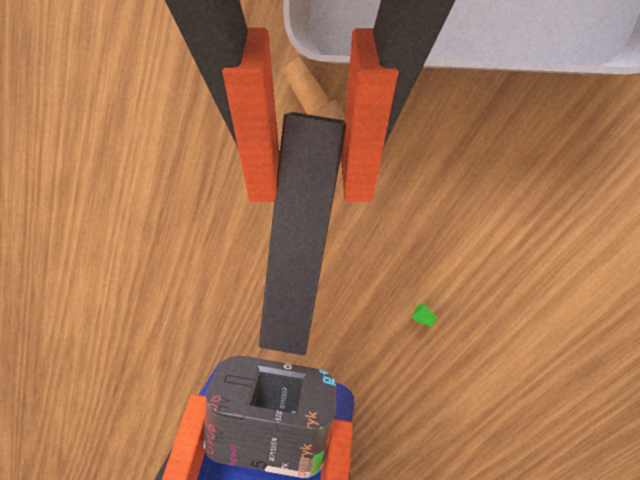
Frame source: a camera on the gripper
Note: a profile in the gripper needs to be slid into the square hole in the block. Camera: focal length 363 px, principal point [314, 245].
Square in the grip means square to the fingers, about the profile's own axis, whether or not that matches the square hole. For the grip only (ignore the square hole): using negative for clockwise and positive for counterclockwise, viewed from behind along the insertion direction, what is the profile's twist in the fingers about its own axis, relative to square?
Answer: -5°
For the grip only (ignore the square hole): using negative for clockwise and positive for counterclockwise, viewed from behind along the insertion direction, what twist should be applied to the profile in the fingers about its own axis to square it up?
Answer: 5°
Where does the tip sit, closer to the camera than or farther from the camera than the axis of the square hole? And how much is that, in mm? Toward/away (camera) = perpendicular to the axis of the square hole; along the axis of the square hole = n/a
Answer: 3 mm farther
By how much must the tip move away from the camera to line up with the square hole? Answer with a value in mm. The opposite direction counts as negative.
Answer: -3
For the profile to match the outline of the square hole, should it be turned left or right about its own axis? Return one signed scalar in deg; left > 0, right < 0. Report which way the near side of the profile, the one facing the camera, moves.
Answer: 0
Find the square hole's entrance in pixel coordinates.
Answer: [278, 388]
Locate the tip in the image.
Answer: [285, 336]
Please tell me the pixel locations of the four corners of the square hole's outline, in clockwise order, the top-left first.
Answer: [260, 368], [303, 376], [298, 411], [249, 402]
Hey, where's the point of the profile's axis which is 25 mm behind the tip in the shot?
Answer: [295, 268]
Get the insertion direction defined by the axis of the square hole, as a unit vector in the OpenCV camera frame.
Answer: [-0.15, 0.91, 0.39]
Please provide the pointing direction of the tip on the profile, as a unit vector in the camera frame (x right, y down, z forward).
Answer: [-0.15, 0.91, 0.39]
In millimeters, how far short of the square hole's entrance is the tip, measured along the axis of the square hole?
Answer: 19 mm
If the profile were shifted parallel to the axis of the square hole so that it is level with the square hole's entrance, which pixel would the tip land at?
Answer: [279, 381]
